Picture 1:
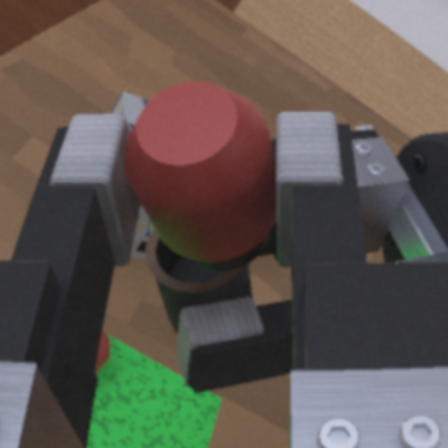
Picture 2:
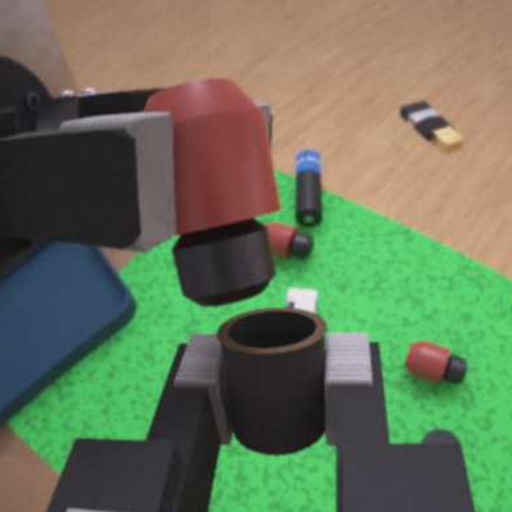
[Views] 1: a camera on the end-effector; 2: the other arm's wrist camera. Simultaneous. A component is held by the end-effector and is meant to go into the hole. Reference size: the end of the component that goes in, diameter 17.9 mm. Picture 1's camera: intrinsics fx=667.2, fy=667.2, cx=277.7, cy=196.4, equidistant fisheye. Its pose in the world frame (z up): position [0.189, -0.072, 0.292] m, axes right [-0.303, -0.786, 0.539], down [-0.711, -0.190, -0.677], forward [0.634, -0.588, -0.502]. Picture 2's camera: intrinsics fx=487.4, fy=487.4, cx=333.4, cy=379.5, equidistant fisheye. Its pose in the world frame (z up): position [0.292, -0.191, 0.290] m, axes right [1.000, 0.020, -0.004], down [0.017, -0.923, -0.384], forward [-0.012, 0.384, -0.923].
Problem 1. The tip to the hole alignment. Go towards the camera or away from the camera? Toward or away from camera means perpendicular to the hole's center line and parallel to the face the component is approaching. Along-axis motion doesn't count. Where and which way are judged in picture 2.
away
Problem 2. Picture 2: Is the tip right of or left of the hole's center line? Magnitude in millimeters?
left, 7.2 mm
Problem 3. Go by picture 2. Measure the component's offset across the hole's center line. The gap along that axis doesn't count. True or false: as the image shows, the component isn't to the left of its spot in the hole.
False
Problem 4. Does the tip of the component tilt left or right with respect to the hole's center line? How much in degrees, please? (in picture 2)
right, 7 deg
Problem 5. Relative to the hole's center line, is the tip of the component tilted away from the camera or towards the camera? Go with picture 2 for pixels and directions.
towards
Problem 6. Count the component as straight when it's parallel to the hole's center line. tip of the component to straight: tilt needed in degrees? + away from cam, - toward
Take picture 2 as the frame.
+8°
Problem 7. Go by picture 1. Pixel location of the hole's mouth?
[196, 247]
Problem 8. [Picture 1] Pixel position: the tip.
[227, 235]
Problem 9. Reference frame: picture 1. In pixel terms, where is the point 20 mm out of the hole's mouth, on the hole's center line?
[183, 187]
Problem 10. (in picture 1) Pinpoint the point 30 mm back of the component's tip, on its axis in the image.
[197, 153]
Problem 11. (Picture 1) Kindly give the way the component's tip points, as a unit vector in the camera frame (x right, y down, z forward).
[0.10, 0.49, 0.87]
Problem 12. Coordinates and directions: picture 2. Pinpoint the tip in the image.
[232, 296]
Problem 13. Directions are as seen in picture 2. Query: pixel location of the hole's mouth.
[271, 328]
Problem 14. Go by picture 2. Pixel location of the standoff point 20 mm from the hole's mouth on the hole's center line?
[265, 232]
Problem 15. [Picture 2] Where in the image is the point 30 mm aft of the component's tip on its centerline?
[199, 137]
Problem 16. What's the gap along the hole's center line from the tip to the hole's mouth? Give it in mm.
9.4 mm
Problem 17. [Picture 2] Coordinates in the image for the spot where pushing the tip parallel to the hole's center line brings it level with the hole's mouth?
[237, 341]
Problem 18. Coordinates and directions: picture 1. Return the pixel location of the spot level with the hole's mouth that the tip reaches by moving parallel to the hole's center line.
[231, 262]
